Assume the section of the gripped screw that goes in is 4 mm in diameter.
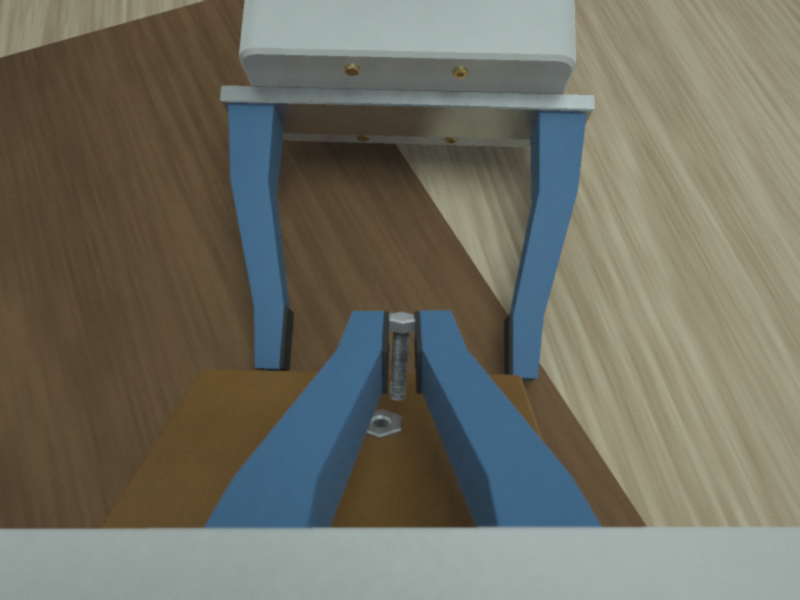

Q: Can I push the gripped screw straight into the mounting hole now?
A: No. Swing the gripped screw's tail end 2 deg left and 3 deg toward the camera, pivoting on its leading end. Move the gripped screw 4 mm left. Then slide it straight in.
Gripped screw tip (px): (397, 397)
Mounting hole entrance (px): (380, 421)
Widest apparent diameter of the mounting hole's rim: 17 px
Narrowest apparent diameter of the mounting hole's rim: 10 px
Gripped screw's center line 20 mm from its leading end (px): (401, 322)
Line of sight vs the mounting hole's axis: 56 deg
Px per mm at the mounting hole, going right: 3.9
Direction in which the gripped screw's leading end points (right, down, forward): [-0.05, 0.95, 0.32]
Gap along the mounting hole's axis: 7 mm
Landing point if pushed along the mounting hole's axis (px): (397, 422)
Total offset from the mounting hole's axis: 4 mm
